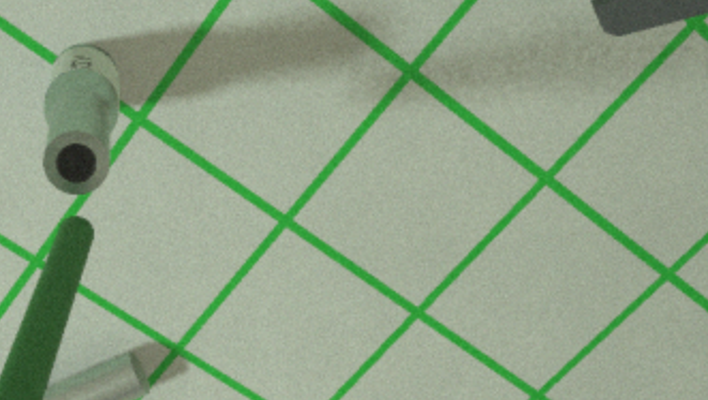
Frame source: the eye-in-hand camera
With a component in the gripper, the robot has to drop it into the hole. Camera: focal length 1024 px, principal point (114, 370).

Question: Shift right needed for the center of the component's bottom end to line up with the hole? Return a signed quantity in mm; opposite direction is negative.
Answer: -1.3
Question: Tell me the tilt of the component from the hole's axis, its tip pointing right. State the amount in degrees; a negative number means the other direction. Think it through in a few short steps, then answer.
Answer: Tip at (76, 232)
50 mm back along its center line: (36, 345)
If it were straight, that would be at (67, 347)
The difference has a component of 30.9 px left
At about 5.84 px/mm, that's 30.9 / 5.84 = 5.3 mm
Its tail end leans asin(5.3 / 50) = 6° that way, so its tip points right
Answer: 6
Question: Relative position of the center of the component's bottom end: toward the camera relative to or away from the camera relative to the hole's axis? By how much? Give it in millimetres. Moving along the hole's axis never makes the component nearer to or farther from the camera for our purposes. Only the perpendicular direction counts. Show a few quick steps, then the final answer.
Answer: Tip at (76, 232), hole at (76, 163)
Gap along the axis ≈ 6.5 mm
Pushed straight in, it lands at (77, 221)
Its miss has a component of 57.3 px away from the camera
Scale that way ≈ 4.39 px/mm
Offset = 57.3 / 4.39 = 13.1 mm
Answer: away, 13.1 mm
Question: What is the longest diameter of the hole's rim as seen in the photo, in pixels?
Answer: 41 px
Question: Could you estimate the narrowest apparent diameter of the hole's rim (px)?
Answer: 39 px
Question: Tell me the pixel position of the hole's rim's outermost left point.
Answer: (55, 161)
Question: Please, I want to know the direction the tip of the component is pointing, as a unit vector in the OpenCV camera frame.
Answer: [0.11, -0.50, 0.86]
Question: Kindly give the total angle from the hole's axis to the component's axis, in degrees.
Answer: 6°
